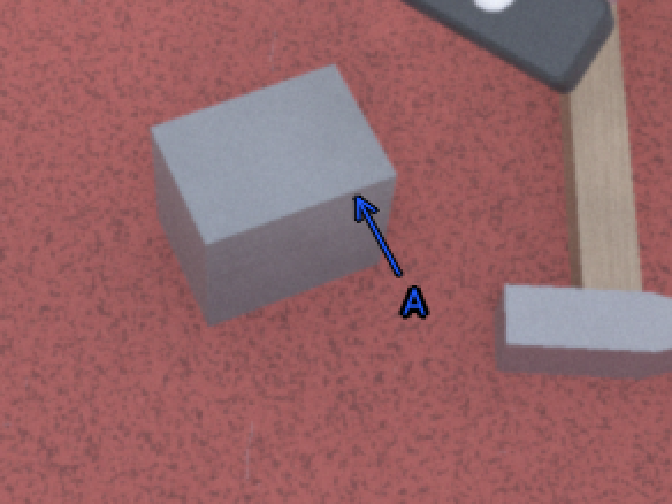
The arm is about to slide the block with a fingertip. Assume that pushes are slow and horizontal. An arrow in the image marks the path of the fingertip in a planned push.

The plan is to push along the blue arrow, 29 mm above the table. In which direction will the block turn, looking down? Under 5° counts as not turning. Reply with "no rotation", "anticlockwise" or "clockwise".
anticlockwise

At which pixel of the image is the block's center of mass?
[270, 198]
